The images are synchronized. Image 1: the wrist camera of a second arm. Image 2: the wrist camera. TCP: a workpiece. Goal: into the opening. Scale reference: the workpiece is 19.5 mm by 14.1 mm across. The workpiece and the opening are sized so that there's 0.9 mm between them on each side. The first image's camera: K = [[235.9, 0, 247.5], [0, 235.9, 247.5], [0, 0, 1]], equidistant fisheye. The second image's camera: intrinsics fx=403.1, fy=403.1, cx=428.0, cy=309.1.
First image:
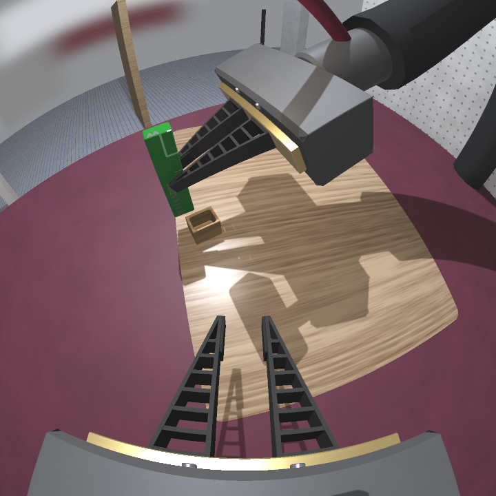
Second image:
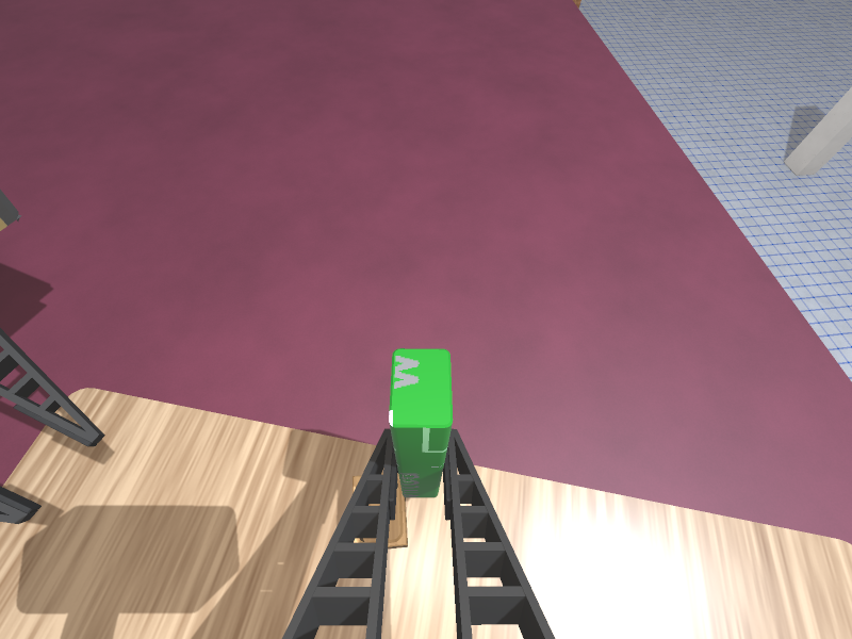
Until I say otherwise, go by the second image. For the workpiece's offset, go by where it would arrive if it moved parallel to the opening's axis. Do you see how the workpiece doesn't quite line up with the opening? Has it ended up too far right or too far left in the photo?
It's ended up too far right.

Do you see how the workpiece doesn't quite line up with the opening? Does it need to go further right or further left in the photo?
It needs to go further left.

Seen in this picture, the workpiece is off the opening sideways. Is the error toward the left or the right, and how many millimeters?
Toward the right, 16 mm

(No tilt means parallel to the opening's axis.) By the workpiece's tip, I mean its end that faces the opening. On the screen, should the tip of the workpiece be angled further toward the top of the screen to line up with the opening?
Yes

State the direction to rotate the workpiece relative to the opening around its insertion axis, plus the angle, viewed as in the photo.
counterclockwise, 4.9°

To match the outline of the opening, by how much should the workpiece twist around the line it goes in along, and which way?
Anticlockwise, 4.9°.

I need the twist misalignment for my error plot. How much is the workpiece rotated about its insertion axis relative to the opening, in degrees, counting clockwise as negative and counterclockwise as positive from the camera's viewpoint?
-4.9°

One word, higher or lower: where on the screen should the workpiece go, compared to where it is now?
lower

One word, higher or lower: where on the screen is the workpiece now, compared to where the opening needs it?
higher
